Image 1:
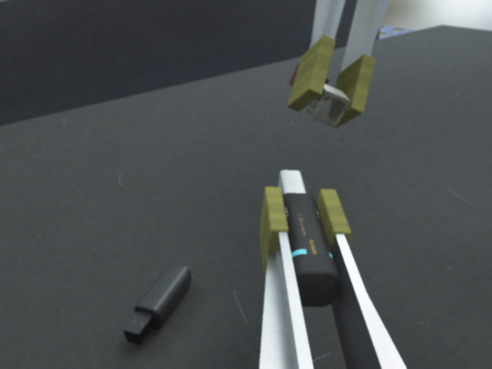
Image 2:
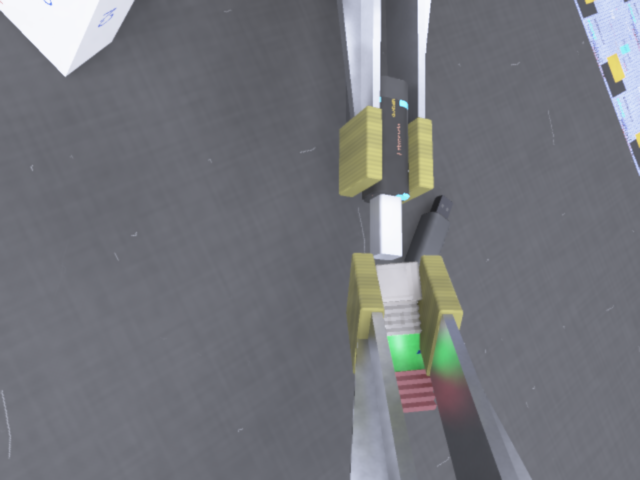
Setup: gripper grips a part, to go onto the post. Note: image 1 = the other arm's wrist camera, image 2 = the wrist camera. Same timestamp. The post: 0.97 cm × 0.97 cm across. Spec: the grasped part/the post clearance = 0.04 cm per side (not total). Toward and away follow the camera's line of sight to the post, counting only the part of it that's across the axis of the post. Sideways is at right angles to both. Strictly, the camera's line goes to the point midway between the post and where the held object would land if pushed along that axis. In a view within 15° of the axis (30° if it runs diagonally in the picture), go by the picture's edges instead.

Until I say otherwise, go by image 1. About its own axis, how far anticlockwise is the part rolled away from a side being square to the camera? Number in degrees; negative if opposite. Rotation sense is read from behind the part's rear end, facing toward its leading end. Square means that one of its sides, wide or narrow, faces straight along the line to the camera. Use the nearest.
-25
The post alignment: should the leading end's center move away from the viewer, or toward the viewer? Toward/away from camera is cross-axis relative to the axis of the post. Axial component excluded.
Away
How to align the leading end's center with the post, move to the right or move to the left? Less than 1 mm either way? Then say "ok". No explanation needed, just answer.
Left
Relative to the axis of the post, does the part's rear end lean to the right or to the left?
Left
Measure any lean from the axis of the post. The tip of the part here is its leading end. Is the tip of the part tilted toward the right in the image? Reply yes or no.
yes
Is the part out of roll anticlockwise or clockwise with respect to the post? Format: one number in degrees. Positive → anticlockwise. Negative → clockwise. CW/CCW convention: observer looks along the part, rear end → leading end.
+20
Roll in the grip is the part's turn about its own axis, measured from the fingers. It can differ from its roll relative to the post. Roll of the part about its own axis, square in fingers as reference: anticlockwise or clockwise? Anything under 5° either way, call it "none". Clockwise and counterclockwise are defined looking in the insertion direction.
none
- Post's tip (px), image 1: [289, 179]
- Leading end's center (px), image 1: [331, 109]
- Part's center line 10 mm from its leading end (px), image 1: [324, 101]
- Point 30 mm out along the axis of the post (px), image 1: [282, 149]
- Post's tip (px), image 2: [385, 256]
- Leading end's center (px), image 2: [391, 266]
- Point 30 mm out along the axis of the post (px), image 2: [386, 337]
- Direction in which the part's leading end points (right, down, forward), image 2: [-0.09, -0.98, 0.18]
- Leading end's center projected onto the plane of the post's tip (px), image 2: [391, 233]
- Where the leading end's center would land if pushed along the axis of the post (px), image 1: [336, 119]
